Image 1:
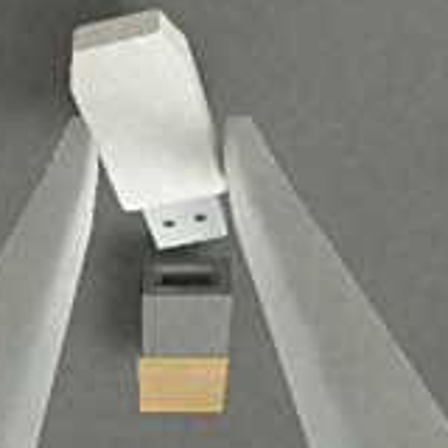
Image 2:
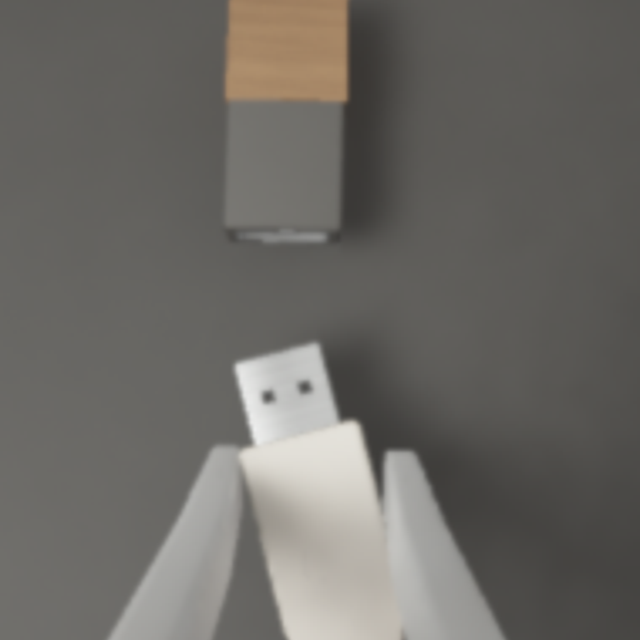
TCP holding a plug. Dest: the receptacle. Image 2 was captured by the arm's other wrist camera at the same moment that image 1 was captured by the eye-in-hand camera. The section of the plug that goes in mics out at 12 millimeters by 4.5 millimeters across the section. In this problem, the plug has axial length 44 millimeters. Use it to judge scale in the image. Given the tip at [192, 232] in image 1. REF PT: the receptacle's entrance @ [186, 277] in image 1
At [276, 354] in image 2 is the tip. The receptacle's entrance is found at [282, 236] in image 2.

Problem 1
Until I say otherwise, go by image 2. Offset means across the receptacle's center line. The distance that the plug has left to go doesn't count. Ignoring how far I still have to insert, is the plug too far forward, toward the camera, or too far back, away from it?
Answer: It's too far forward.
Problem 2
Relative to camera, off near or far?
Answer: Near
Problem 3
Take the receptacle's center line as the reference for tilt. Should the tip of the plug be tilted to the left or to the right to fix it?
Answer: The tip should be tilted to the right.
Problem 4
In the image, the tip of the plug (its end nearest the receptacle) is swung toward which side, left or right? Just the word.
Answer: left
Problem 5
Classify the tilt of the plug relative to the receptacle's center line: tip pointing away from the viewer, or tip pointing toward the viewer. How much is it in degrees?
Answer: away, 1°
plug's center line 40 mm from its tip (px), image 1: [124, 52]
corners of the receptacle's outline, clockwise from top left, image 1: [153, 266], [219, 266], [220, 287], [153, 287]
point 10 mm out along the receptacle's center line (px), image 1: [188, 241]
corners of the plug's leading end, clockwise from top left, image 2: [234, 363], [318, 341], [317, 346], [236, 367]
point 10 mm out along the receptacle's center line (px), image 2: [280, 302]
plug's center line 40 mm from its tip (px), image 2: [348, 629]
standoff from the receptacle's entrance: 18 mm
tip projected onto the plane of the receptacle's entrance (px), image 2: [280, 228]
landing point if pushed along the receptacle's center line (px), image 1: [188, 299]
